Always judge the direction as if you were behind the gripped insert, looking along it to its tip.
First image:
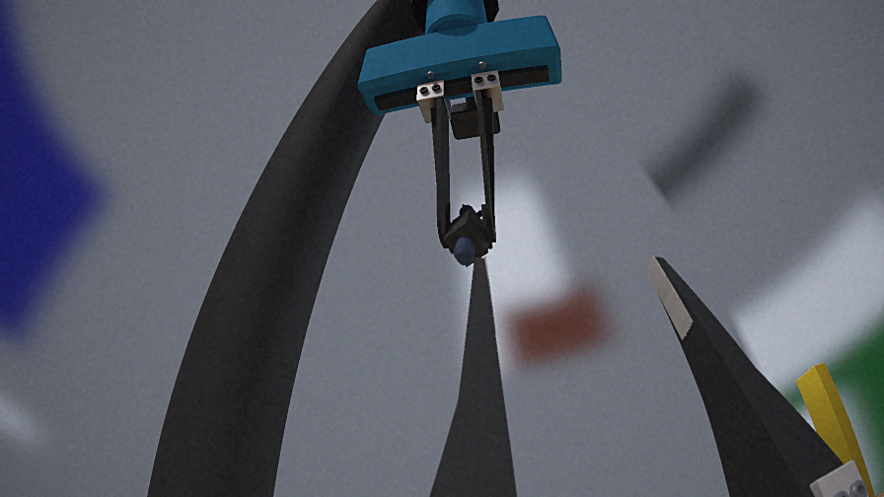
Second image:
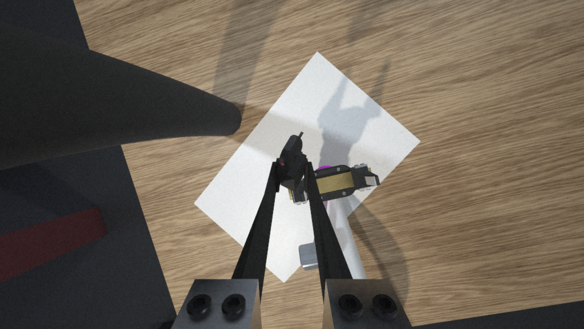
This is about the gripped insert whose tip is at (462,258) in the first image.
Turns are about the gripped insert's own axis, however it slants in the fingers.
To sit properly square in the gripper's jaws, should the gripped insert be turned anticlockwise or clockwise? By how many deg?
28° anticlockwise

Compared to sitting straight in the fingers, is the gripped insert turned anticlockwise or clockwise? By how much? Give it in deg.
28° clockwise
